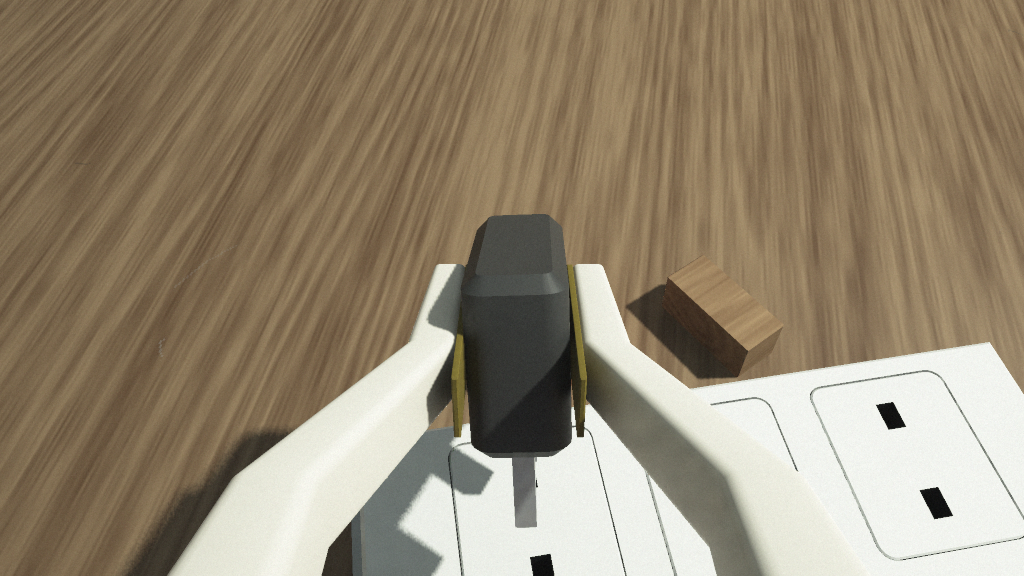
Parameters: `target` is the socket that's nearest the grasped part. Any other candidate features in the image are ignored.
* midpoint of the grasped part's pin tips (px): x=527, y=485
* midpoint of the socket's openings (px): x=534, y=521
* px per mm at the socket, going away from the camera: 4.4
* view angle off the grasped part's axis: 56 degrees
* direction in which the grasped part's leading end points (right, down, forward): [0.04, 0.94, 0.33]
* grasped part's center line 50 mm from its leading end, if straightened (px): x=523, y=350
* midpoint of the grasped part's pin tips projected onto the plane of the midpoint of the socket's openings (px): x=528, y=520
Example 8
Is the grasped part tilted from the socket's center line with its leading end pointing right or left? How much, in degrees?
right, 1 degree
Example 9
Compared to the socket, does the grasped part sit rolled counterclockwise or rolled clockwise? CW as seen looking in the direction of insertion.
clockwise
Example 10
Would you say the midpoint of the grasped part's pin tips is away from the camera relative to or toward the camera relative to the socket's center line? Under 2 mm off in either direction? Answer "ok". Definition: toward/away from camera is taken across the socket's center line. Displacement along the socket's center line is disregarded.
ok
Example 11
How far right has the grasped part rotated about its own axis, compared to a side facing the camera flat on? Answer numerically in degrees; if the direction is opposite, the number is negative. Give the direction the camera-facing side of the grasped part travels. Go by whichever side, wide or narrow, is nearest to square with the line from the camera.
-2
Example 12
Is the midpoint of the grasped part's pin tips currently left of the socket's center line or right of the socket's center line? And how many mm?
left, 1.3 mm
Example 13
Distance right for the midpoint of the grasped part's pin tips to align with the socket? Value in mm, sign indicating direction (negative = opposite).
1.3
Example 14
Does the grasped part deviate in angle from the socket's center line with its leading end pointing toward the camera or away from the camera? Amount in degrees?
toward, 33 degrees
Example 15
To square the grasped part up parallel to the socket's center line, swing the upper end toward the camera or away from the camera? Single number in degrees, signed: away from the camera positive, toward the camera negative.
-33
